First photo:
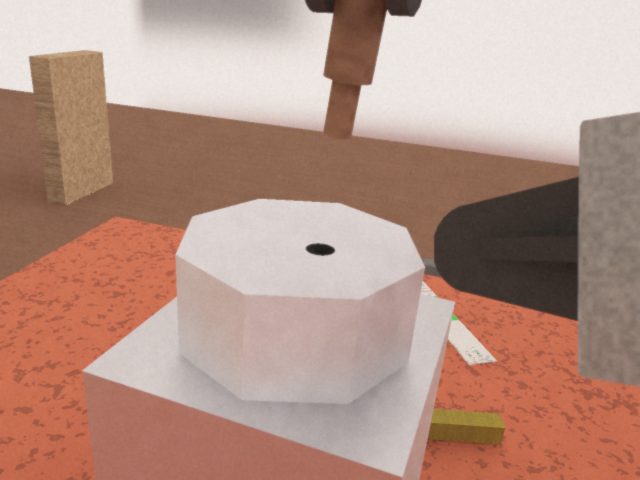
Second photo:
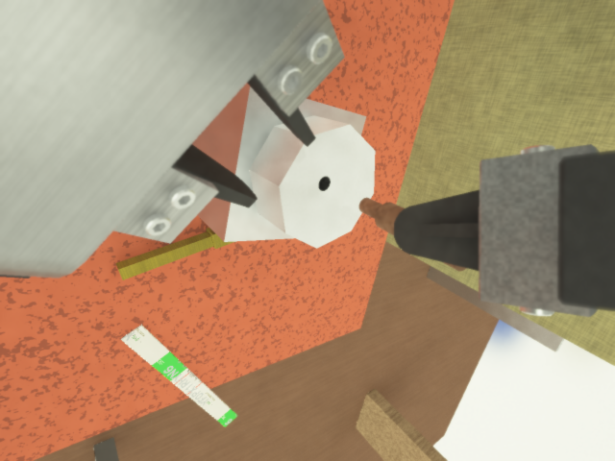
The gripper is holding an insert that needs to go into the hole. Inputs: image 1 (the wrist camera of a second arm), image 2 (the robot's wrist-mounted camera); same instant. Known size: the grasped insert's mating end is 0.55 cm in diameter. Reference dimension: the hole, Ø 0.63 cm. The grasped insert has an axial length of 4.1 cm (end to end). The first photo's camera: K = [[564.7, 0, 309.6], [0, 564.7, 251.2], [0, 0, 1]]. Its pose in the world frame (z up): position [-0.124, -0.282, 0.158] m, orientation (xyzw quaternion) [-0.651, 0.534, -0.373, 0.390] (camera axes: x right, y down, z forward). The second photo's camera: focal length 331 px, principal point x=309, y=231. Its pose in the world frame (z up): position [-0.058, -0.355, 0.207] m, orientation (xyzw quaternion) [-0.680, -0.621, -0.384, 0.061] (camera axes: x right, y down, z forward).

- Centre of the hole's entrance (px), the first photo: x=320, y=249
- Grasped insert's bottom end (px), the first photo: x=337, y=135
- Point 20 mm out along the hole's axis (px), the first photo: x=328, y=156
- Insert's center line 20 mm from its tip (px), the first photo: x=357, y=24
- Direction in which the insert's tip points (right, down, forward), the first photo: [-0.16, 0.88, 0.45]
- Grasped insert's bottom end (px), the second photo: x=364, y=204
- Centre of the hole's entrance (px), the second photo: x=324, y=183
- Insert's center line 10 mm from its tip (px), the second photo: x=384, y=214
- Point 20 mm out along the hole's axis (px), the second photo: x=359, y=199
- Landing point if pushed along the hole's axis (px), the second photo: x=321, y=184
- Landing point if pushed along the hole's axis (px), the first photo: x=326, y=249
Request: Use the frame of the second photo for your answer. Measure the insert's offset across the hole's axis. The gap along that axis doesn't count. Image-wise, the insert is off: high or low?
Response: Low
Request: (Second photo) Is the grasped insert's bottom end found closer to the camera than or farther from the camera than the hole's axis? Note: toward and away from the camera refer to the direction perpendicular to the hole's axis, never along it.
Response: Closer
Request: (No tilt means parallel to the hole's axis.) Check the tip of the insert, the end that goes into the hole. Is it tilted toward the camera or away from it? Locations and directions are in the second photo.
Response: Away from it
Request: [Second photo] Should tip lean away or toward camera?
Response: toward
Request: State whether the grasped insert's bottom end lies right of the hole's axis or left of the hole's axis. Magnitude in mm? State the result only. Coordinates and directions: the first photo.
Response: Right, 1 mm
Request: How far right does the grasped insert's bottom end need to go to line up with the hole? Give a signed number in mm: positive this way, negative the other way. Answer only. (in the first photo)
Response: -1
